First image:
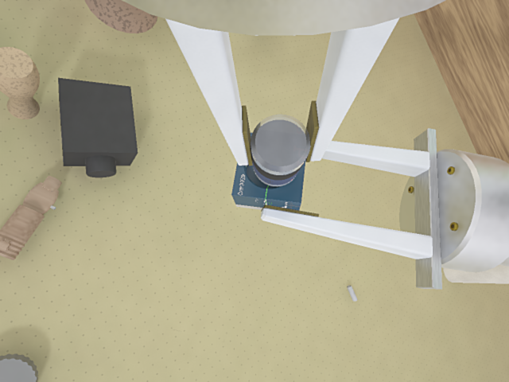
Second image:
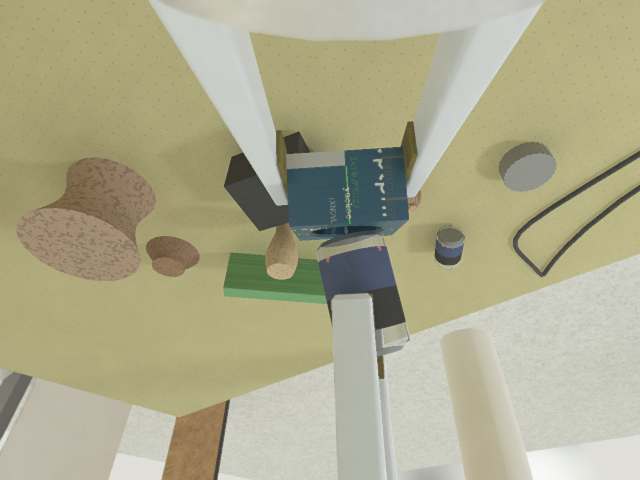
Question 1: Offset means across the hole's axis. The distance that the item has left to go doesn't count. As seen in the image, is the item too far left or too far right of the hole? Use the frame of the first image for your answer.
Too far right

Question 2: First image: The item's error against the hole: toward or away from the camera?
Toward

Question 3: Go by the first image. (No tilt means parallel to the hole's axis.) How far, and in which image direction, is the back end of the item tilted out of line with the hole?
2° to the right

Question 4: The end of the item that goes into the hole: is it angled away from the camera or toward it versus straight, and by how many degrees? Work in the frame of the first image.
Away from the camera, 10°

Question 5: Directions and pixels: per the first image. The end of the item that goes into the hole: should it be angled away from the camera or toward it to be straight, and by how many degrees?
Toward the camera, 10°
